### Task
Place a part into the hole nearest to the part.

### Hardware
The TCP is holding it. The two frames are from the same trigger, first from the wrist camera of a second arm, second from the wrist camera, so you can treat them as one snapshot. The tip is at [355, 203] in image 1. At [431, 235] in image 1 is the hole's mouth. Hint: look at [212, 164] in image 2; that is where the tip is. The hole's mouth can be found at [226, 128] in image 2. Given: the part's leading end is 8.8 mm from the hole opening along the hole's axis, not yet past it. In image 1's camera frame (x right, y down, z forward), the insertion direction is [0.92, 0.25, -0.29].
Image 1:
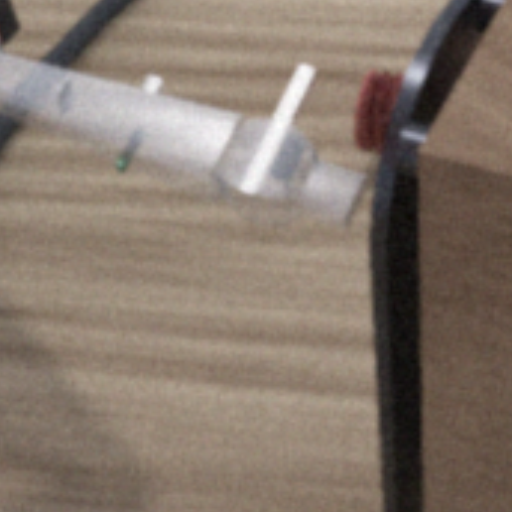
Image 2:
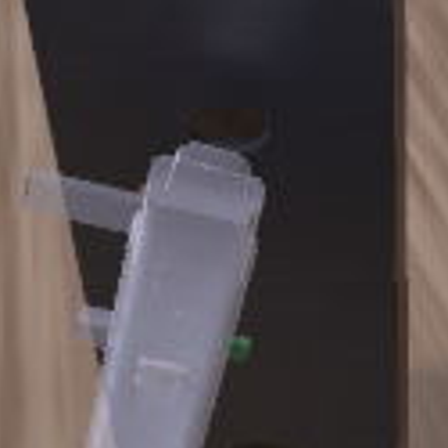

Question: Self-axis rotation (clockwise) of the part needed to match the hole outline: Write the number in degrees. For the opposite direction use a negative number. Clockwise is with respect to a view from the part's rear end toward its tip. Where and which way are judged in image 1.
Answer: -17
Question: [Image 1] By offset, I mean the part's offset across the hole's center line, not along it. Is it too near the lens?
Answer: Yes
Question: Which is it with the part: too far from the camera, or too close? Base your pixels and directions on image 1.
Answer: Too close to the camera, 1.3 mm.
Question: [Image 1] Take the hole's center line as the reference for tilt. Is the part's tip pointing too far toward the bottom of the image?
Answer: Yes
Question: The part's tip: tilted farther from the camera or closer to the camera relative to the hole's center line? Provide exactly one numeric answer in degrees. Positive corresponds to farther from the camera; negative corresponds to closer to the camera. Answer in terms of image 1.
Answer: +5
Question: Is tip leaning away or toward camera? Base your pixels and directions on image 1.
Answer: away
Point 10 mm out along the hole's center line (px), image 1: [346, 211]
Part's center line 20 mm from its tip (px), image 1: [190, 146]
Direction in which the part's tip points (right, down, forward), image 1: [0.93, 0.31, -0.20]
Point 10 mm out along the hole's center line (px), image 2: [213, 188]
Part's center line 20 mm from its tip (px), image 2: [183, 285]
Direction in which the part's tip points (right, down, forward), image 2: [-0.02, -0.50, 0.86]
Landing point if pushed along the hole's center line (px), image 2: [223, 113]
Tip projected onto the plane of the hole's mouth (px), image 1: [431, 223]
